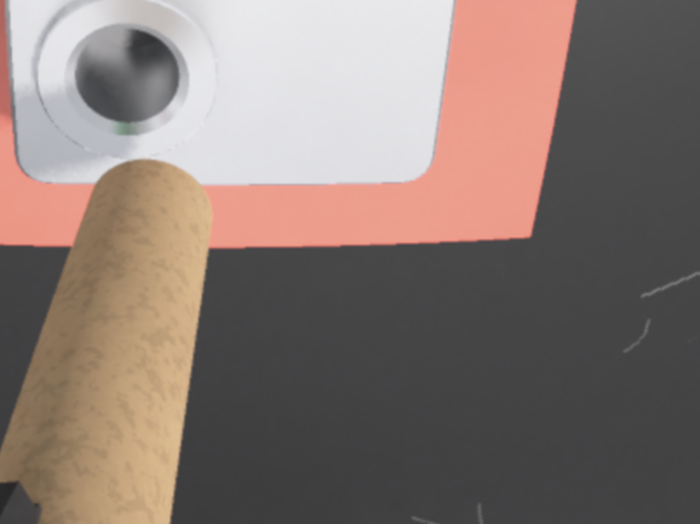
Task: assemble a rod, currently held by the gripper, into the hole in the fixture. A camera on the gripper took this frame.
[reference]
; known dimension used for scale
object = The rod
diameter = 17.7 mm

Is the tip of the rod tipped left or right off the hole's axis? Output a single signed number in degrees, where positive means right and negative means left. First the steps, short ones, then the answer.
Tip at [151, 209]
50 mm back along its center line: [89, 463]
If it were straight, that would be at [152, 476]
The difference has a component of 63.2 px left
At about 9.87 px/mm, that's 63.2 / 9.87 = 6.4 mm
Its back end leans asin(6.4 / 50) = 7° that way, so its tip points right
=> 7
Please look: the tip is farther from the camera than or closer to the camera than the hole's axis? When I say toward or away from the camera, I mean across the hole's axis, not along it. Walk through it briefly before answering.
Tip at [151, 209], hole at [126, 81]
Gap along the axis ≈ 34.0 mm
Pushed straight in, it lands at [152, 100]
Its miss has a component of 17.6 px farther from the camera
Scale that way ≈ 5.19 px/mm
Offset = 17.6 / 5.19 = 3.4 mm
=> farther
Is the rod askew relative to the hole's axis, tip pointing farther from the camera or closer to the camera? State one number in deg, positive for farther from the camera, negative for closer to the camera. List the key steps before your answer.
If it were straight, the rod would be seen about 34° from end-on
It's seen about 33° from end-on
Its back end leans 34 - 33 = 1° closer to the camera, so its tip points farther from the camera
=> 1
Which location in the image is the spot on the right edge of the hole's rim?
[179, 83]
